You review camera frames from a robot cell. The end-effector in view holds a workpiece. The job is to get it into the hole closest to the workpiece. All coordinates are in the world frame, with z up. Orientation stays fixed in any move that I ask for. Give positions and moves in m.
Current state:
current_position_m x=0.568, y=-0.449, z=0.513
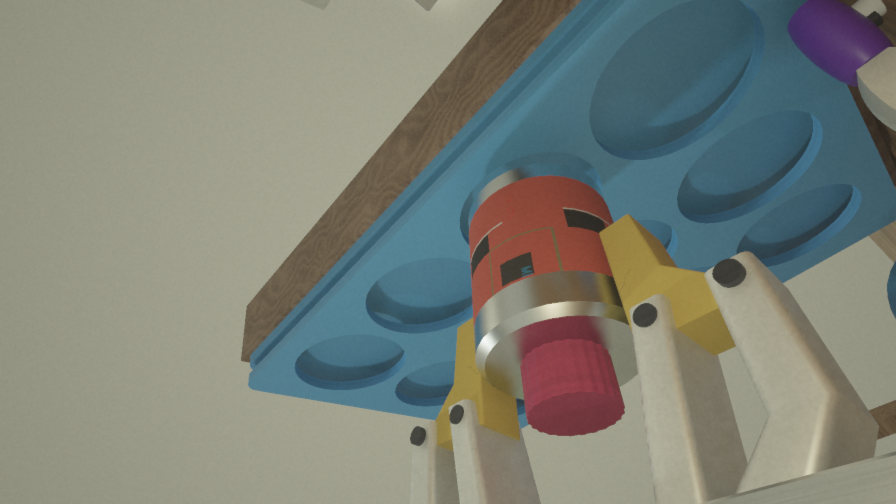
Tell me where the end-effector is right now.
x=0.568, y=-0.449, z=0.513
